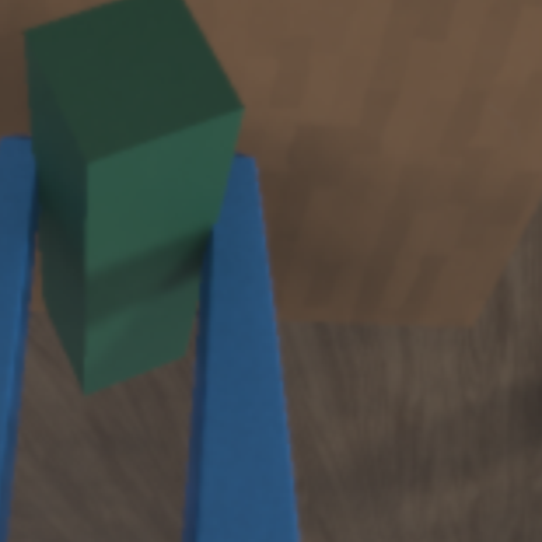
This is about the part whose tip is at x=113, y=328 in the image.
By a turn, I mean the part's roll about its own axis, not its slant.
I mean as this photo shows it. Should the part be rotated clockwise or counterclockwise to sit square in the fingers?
Clockwise
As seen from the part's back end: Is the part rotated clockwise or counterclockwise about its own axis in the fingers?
Counterclockwise
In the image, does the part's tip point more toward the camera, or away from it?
Away
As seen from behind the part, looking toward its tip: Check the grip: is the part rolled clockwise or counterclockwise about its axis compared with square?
Counterclockwise
